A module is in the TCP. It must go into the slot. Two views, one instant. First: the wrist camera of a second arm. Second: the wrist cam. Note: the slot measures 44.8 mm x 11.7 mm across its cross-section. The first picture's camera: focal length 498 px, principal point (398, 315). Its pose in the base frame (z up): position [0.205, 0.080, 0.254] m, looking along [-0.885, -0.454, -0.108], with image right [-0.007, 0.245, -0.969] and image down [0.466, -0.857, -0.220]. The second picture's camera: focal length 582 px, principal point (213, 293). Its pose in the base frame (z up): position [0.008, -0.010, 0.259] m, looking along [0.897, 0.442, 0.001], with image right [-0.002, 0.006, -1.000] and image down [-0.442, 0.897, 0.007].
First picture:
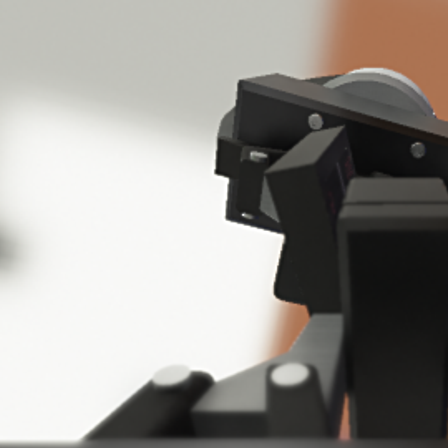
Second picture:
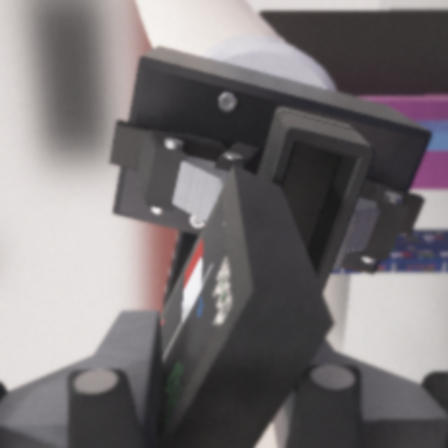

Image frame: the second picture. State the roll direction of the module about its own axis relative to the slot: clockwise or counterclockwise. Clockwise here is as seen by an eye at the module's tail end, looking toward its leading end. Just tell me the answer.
clockwise
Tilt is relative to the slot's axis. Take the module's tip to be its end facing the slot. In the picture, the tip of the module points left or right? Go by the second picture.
left
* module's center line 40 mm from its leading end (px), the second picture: (208, 396)
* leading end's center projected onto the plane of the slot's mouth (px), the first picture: (317, 279)
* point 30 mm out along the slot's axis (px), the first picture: (394, 250)
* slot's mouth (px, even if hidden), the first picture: (396, 302)
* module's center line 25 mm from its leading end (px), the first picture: (335, 233)
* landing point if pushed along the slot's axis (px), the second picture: (208, 267)
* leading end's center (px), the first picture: (319, 273)
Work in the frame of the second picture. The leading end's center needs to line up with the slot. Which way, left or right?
right
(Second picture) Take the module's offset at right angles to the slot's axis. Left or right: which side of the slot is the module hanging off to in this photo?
left
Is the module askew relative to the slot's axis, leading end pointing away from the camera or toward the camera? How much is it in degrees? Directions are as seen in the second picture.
toward, 1°
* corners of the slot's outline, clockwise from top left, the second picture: (296, 143), (358, 159), (286, 359), (233, 347)
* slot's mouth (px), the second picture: (290, 261)
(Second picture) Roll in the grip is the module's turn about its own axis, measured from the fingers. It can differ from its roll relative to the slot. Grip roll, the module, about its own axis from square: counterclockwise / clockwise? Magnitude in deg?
clockwise, 26°
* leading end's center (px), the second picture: (208, 273)
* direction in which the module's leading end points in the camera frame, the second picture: [-0.01, -0.45, 0.89]
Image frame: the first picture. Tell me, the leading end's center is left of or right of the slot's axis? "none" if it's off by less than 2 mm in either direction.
left
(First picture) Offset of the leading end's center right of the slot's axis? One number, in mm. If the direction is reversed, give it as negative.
-16
